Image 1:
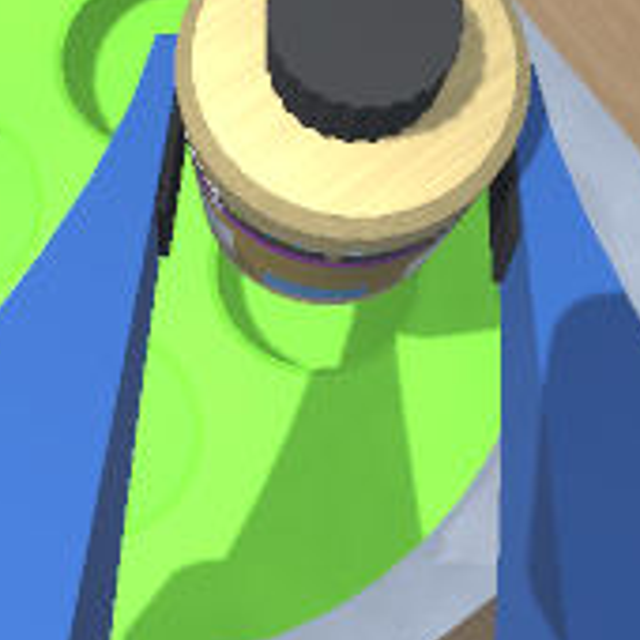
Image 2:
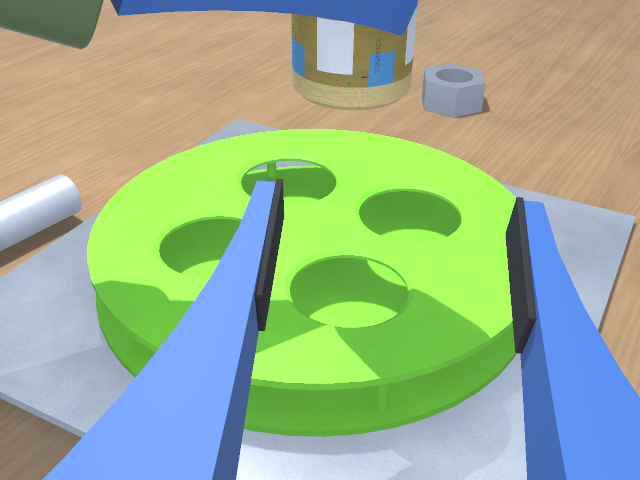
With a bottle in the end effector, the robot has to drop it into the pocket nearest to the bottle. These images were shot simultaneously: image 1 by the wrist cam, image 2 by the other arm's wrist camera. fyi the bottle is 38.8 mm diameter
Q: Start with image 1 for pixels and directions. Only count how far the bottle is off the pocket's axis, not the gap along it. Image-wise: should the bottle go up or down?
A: Up
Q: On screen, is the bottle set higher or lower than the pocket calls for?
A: lower
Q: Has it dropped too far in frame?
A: Yes
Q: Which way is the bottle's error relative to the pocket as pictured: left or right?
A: Left
